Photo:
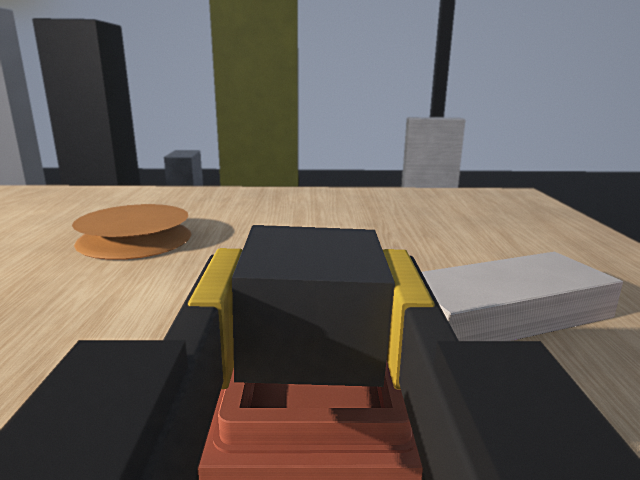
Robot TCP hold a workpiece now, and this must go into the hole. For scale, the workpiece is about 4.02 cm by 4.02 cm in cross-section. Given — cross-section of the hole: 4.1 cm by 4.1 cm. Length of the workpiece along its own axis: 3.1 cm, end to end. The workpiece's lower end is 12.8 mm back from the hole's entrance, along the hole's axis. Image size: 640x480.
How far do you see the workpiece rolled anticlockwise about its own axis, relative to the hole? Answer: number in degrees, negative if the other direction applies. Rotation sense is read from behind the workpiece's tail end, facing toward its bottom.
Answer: 0.0

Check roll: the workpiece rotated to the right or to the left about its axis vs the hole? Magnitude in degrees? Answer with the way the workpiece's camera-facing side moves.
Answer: 0.0 deg

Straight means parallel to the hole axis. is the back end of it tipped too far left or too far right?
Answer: right

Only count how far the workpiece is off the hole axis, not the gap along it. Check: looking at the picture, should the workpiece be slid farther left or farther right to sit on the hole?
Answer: Farther right

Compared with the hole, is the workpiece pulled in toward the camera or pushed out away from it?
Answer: Pulled in

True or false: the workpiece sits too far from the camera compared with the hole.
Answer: False
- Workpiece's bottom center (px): (309, 343)
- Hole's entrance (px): (315, 362)
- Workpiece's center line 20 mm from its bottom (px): (312, 285)
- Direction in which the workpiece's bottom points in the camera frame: [-0.05, 0.94, 0.35]
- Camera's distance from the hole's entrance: 16.2 cm
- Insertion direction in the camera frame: [-0.01, 0.94, 0.34]
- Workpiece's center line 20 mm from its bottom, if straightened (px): (310, 284)
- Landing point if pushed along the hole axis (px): (309, 378)
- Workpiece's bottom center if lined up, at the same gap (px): (316, 329)
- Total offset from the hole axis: 0.0086 m
